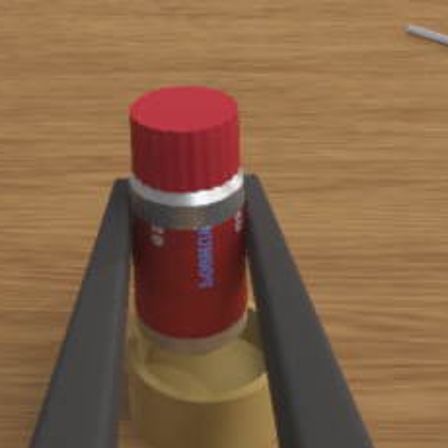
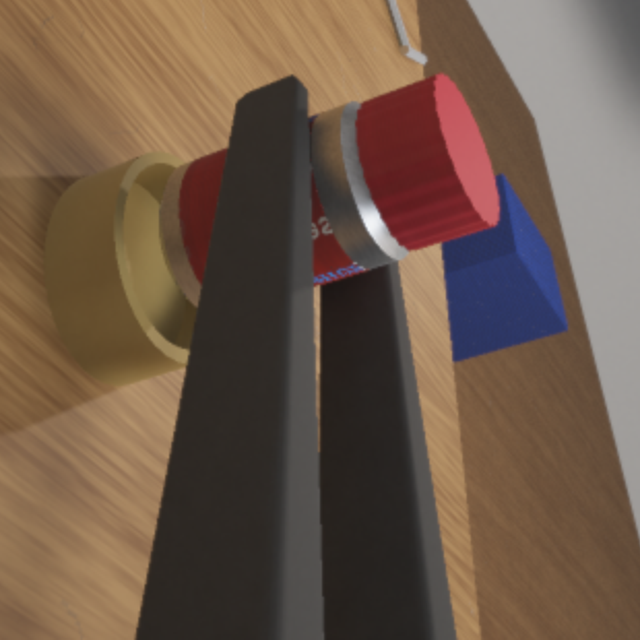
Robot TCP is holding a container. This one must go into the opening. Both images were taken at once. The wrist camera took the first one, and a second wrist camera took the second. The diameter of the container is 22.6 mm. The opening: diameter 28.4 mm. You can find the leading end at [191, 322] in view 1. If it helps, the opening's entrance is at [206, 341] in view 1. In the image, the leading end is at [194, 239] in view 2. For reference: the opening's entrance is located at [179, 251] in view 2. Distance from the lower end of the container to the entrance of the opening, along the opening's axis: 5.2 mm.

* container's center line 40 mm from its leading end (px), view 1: [184, 133]
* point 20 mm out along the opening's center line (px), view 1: [204, 248]
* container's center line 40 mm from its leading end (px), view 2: [431, 159]
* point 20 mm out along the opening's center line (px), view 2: [288, 213]
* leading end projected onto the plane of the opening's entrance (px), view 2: [166, 249]
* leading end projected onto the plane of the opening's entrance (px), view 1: [192, 346]
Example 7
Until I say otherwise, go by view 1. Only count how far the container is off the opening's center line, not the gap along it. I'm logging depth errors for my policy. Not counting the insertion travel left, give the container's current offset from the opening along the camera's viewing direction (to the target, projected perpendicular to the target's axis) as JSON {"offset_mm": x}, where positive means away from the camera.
{"offset_mm": -1.4}
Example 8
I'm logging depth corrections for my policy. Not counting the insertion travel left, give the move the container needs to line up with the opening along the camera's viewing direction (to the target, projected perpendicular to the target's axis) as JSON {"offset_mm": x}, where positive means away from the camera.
{"offset_mm": 1.4}
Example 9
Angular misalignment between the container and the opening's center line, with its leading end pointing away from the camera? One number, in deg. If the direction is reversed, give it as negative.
0.9
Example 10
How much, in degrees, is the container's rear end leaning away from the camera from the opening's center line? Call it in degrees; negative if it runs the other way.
-0.9
